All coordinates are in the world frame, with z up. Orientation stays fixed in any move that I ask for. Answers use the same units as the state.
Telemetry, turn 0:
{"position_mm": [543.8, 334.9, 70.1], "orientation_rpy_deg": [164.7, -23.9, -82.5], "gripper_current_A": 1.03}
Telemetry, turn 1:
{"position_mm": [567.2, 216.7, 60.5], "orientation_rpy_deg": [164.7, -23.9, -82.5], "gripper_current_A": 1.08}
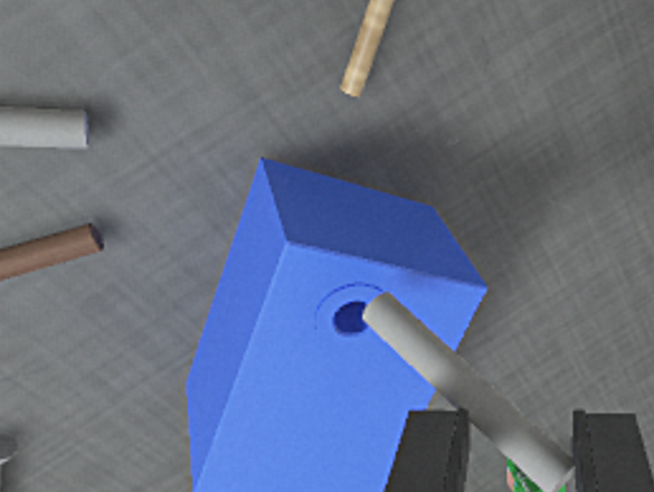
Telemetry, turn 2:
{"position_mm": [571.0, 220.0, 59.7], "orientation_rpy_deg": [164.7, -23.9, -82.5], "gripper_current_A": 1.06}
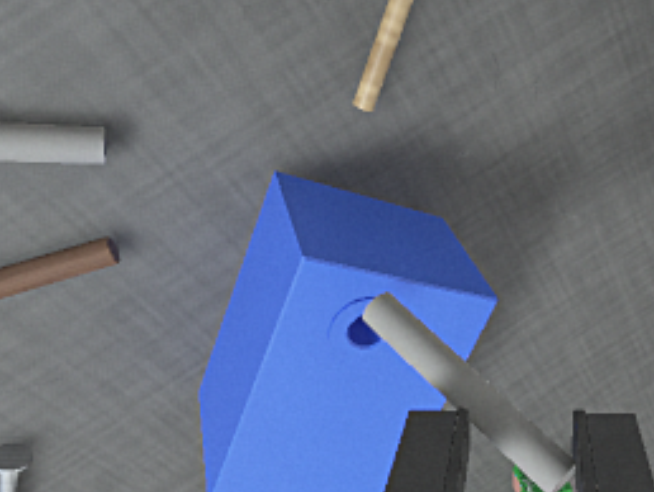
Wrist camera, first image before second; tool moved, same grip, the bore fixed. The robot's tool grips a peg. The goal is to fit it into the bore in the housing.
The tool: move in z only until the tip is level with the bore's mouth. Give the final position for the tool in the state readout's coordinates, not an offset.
[571.0, 220.0, 50.9]
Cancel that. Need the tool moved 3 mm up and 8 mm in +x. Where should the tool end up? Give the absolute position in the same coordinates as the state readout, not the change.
[579.0, 220.0, 62.7]
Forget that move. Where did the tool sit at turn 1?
[567.2, 216.7, 60.5]
